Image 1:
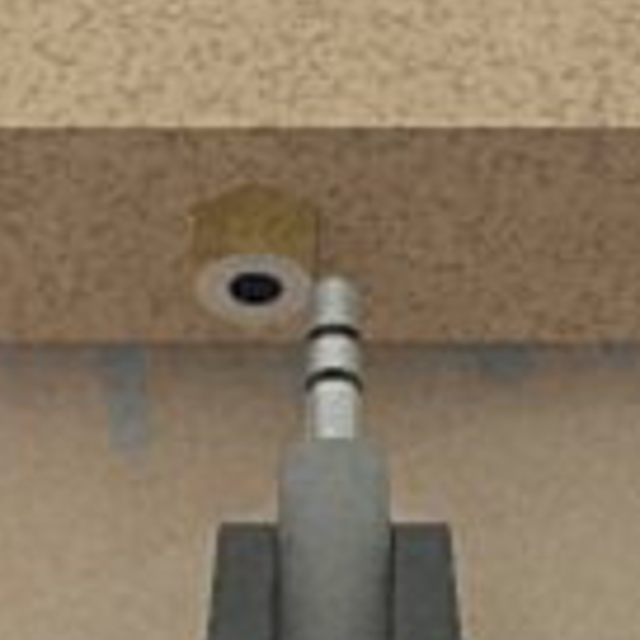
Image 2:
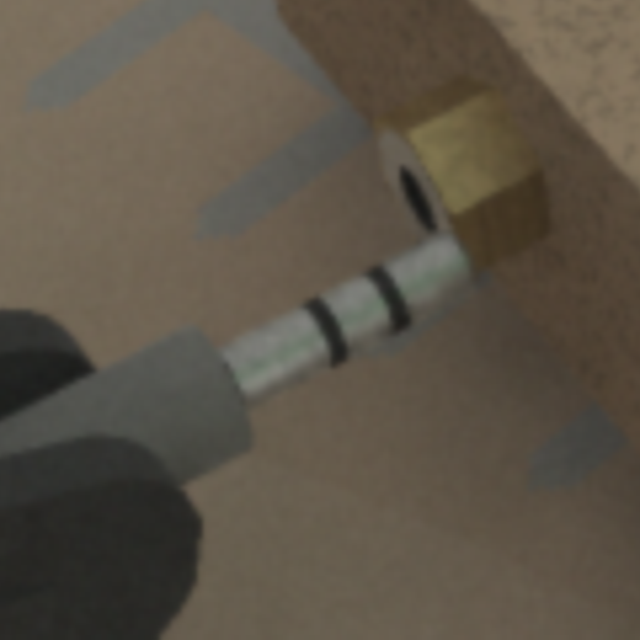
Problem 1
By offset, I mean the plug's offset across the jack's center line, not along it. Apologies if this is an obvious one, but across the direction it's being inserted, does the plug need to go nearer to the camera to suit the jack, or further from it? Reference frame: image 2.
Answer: further
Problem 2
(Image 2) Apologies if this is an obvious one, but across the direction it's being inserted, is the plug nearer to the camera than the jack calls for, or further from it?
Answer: nearer
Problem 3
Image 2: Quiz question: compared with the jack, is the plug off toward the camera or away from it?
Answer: Toward it
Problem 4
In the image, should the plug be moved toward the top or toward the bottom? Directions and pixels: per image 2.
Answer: Top
